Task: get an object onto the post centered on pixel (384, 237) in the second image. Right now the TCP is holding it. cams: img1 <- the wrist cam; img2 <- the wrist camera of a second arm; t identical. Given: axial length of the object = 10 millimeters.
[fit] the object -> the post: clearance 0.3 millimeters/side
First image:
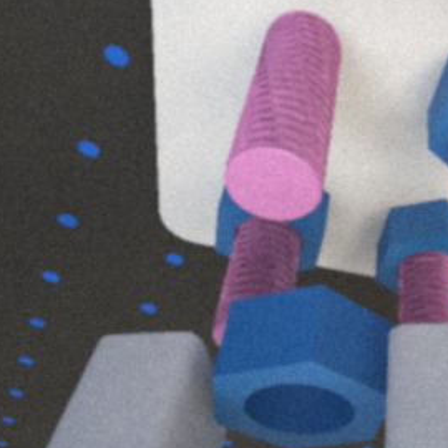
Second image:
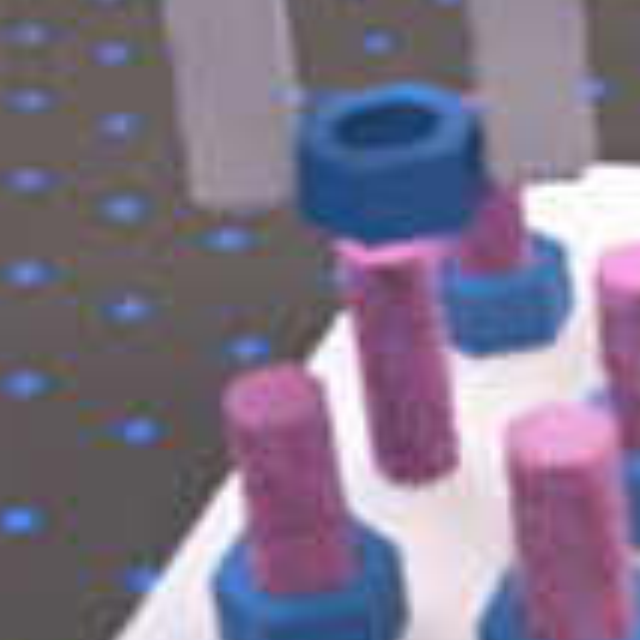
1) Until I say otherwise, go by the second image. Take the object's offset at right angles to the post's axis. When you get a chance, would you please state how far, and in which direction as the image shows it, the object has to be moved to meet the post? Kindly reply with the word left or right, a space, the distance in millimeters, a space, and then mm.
left 2 mm

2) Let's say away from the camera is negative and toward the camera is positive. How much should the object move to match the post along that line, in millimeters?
-14 mm

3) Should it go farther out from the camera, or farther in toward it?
Farther out from the camera, 14 mm.

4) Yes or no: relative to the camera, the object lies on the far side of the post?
No
